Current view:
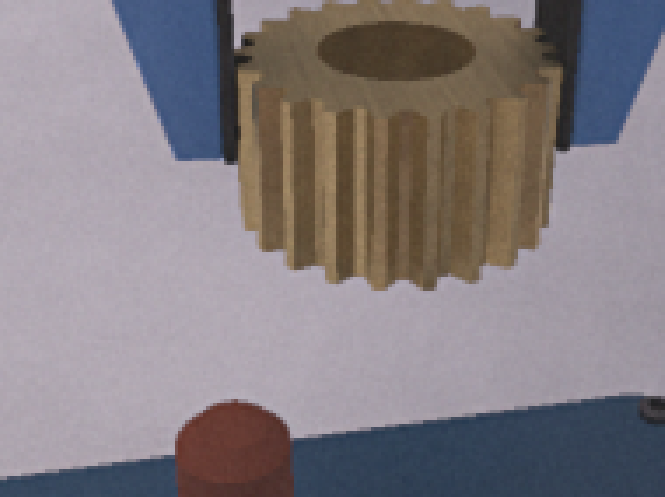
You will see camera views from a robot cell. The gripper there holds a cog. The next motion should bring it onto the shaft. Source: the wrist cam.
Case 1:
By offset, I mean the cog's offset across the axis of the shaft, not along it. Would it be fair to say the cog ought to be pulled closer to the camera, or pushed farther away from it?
pulled

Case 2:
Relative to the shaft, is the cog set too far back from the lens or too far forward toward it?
Too far back from the lens, 7.2 mm.

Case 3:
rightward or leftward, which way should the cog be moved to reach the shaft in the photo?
leftward
